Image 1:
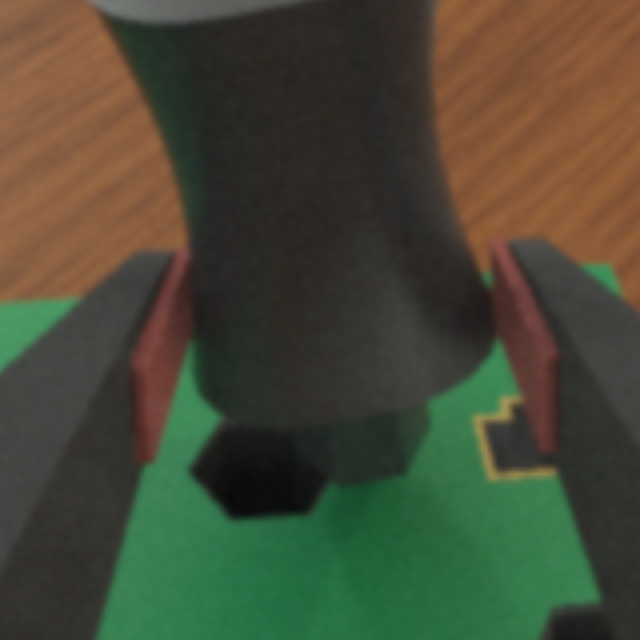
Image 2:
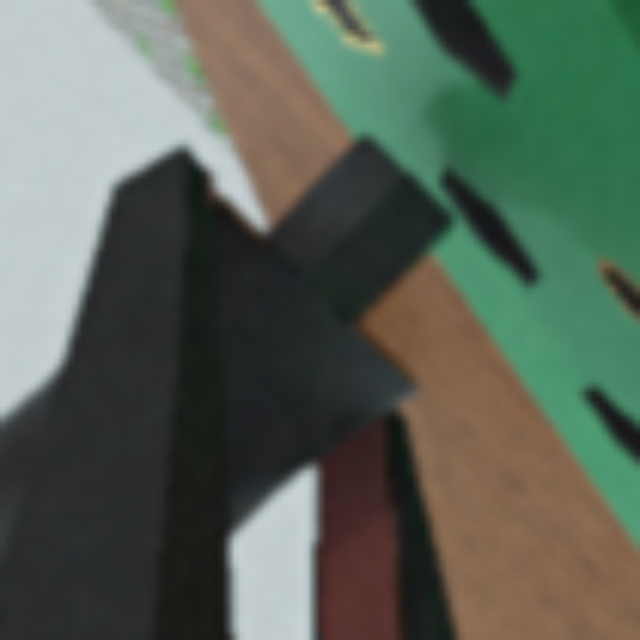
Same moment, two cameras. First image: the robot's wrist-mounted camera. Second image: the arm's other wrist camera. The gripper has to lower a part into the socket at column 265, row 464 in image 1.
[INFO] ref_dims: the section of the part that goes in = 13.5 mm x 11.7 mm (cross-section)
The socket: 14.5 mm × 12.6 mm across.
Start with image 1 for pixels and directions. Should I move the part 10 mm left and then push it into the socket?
Not yet. Swing the part's rear end 10 degrees right and 5 degrees closer to the camera, pivoting on its leading end. Then make that move, and slide it straight in.
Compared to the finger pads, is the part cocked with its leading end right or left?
Right
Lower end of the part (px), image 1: [365, 443]
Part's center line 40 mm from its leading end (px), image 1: [294, 96]
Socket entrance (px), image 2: [488, 227]
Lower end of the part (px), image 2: [412, 177]
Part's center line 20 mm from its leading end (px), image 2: [262, 332]
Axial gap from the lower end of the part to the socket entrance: 4 mm
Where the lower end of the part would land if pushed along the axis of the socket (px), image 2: [442, 152]
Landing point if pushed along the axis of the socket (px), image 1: [364, 469]
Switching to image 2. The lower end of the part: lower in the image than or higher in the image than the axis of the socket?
Higher
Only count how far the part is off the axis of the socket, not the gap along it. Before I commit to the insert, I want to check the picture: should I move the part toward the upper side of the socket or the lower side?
Move it toward the lower side in the picture.
